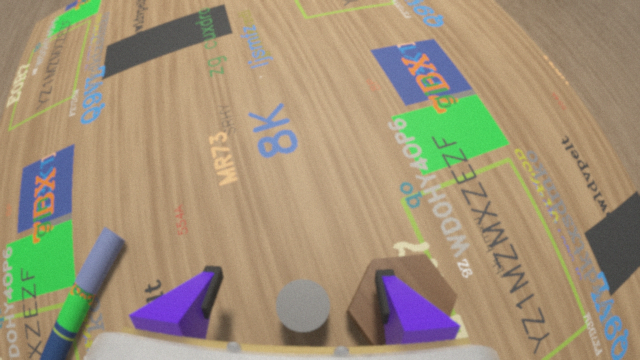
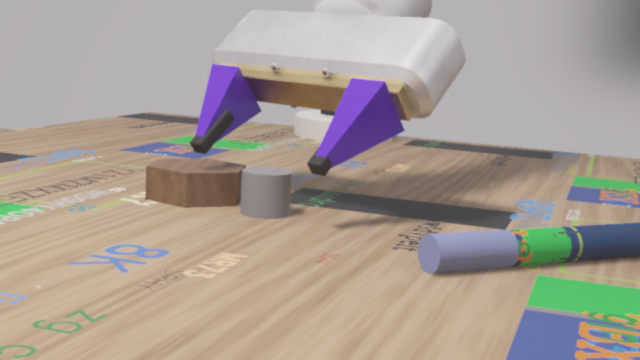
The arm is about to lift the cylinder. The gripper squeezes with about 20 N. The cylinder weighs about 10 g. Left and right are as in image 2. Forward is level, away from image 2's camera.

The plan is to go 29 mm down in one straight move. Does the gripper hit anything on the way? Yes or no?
Yes
